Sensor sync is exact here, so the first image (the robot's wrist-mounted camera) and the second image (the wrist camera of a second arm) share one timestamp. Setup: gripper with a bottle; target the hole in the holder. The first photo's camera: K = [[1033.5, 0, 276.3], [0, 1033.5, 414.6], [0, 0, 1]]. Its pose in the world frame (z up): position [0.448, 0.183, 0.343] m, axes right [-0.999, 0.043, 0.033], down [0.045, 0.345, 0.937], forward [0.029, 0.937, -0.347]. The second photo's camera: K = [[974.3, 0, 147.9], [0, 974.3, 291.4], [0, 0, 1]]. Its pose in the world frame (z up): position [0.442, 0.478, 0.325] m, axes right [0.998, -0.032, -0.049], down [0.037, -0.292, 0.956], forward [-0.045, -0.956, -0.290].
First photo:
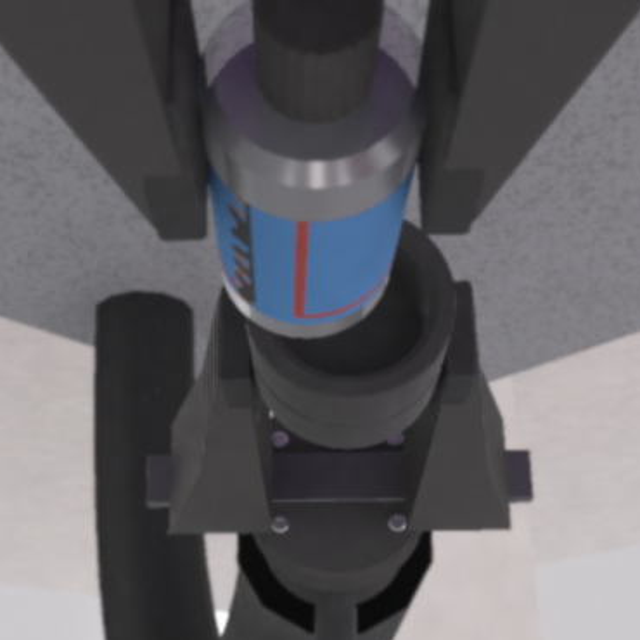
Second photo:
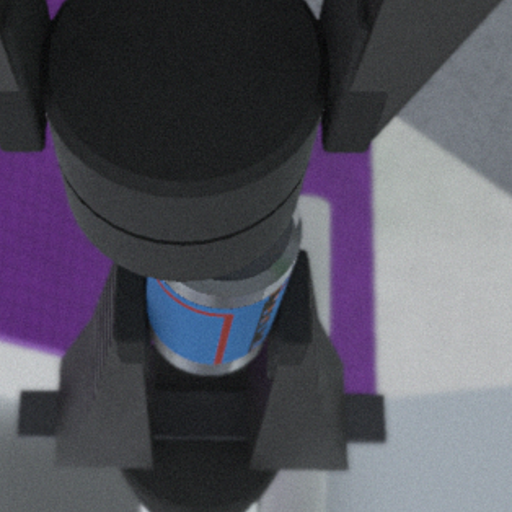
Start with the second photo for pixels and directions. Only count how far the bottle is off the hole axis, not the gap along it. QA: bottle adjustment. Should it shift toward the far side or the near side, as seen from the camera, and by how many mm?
Far side, 0.8 mm
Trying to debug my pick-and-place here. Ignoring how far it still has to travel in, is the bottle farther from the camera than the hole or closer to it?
Closer
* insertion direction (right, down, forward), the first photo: [0.04, 0.31, 0.95]
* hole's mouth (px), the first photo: [349, 298]
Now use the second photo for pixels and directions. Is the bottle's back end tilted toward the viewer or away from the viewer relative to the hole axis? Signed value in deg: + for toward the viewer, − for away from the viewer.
2
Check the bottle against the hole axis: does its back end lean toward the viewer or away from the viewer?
toward
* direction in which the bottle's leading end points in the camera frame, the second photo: [0.01, -0.36, -0.93]
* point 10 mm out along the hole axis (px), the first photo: [351, 272]
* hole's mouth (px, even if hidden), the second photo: [182, 171]
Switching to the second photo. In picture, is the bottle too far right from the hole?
Yes
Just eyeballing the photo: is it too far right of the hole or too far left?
It's too far right.
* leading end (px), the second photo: [226, 220]
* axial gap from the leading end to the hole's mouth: 15.9 mm
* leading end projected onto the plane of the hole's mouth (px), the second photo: [231, 178]
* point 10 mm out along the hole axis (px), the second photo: [182, 198]
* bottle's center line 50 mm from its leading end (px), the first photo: [314, 70]
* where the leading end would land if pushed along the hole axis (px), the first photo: [306, 305]
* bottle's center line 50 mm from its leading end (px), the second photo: [207, 319]
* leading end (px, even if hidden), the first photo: [305, 263]
